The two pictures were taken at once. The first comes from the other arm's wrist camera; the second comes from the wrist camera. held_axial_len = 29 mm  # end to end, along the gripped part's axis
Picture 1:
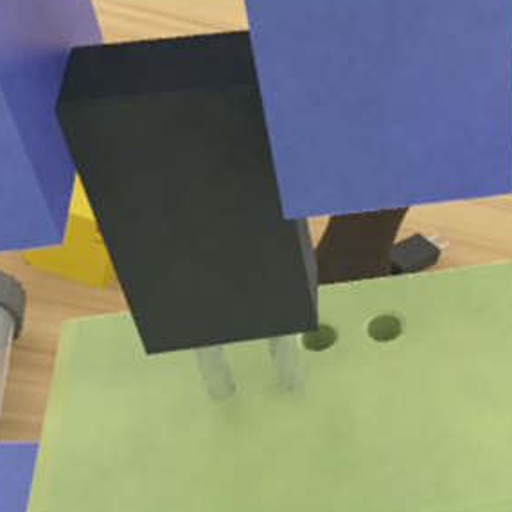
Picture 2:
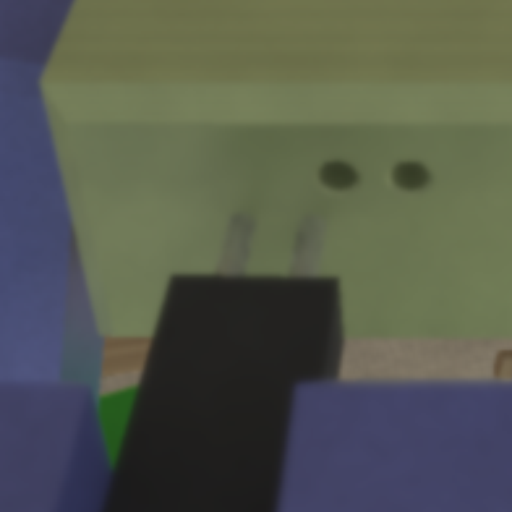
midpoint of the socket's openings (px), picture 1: (351,330)
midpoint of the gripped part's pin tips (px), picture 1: (257,385)
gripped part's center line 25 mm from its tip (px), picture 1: (180,114)
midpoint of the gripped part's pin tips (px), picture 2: (277,224)
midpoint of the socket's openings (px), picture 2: (373,178)
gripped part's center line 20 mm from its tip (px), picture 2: (227,449)
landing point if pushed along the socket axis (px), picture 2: (278,222)
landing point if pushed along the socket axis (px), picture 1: (257,386)
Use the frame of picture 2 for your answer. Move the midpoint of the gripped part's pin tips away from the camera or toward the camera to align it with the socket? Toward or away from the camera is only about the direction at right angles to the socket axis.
toward
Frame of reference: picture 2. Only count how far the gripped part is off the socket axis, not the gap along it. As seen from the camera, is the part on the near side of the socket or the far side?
far
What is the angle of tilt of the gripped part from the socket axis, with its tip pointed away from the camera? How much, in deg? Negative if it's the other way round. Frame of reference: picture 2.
1
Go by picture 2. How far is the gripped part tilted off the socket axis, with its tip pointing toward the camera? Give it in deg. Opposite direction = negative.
-1
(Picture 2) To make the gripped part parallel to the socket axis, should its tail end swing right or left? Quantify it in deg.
right, 1 degree
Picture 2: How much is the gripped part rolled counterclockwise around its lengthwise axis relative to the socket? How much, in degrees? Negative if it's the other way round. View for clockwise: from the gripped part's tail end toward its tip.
-1
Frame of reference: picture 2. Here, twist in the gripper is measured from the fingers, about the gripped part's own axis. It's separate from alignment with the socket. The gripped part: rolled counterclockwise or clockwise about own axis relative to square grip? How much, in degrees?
clockwise, 1 degree
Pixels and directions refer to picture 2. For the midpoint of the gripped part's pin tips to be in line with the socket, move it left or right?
right
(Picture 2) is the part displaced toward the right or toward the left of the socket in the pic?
toward the left
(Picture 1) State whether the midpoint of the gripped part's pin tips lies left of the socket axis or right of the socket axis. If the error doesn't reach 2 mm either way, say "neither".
left
